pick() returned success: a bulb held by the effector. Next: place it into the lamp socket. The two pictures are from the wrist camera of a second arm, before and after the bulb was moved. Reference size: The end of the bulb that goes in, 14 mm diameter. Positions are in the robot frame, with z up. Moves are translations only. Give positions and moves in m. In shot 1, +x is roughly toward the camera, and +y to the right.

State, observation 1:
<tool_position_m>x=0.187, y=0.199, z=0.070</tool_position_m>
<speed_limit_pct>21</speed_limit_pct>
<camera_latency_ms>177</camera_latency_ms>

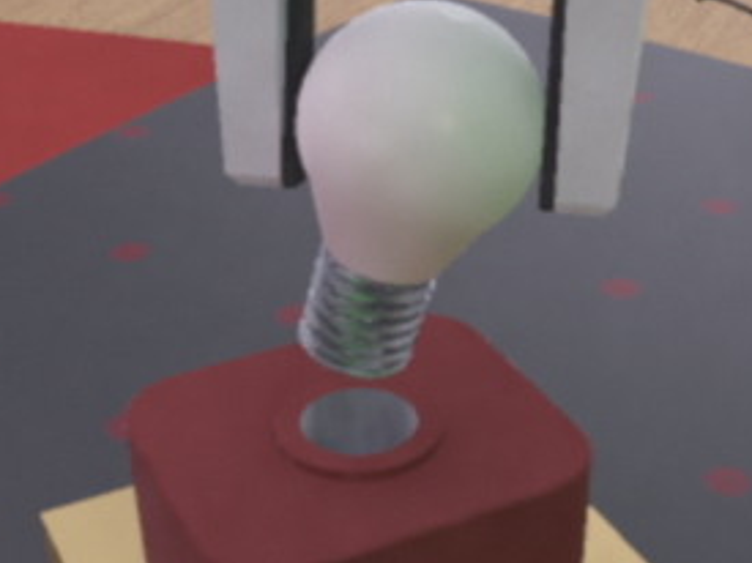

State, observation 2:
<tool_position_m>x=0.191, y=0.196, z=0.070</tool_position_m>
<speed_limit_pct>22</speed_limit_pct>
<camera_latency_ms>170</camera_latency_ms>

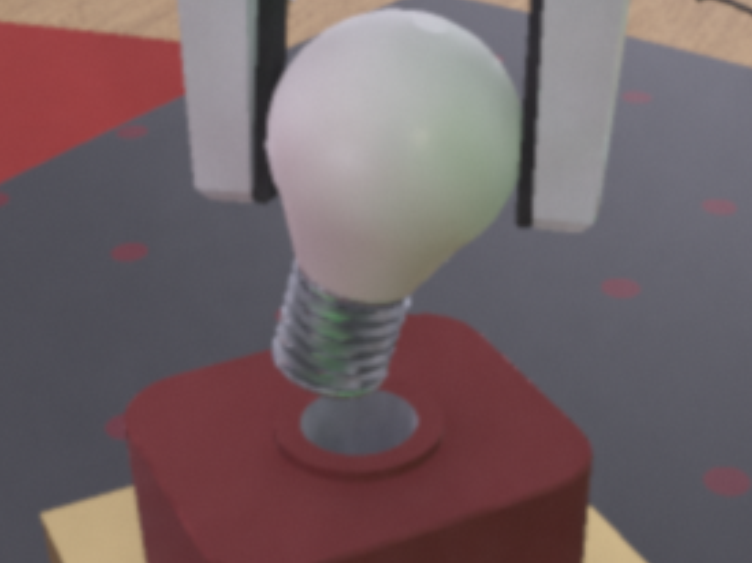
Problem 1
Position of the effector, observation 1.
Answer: x=0.187, y=0.199, z=0.070
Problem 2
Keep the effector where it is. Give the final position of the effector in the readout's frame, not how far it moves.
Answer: x=0.191, y=0.196, z=0.070
